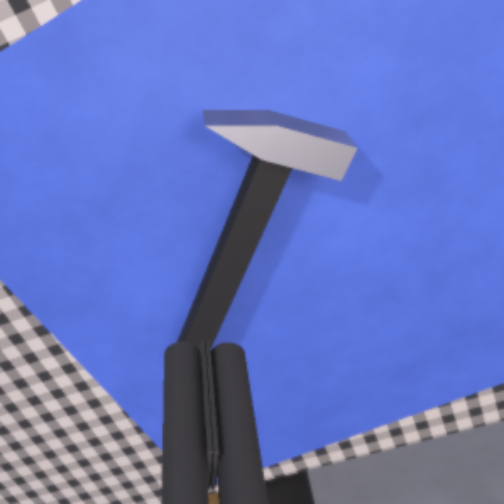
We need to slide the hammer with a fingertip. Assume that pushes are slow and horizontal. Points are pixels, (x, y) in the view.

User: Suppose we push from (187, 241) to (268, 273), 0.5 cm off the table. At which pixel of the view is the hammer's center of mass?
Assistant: (279, 158)

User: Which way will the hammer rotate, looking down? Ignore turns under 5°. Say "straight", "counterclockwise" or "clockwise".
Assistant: counterclockwise
